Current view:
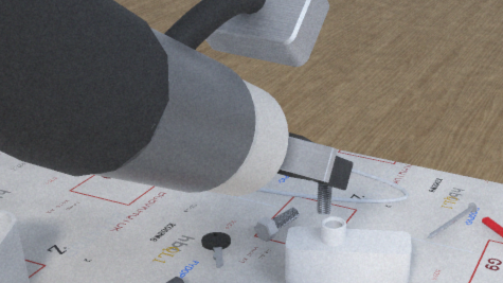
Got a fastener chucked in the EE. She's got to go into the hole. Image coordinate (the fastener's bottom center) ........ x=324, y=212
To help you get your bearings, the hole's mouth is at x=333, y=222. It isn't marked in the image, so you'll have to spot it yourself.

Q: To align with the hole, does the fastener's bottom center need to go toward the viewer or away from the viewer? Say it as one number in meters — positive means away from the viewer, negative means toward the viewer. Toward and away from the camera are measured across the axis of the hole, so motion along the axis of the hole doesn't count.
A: -0.0052
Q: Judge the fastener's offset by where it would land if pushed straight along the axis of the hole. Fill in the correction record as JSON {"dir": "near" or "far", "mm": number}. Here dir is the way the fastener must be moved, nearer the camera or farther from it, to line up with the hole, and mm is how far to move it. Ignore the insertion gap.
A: {"dir": "near", "mm": 5.2}
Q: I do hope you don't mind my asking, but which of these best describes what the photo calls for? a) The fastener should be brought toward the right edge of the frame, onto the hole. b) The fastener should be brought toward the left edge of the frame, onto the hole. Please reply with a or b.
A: a
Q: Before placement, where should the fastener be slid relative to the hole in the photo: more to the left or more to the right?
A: It should be slid more to the right.
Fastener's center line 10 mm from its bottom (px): x=324, y=198
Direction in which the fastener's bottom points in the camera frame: [-0.07, 0.88, 0.47]
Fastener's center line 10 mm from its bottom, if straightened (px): x=324, y=199
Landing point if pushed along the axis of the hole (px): x=323, y=218
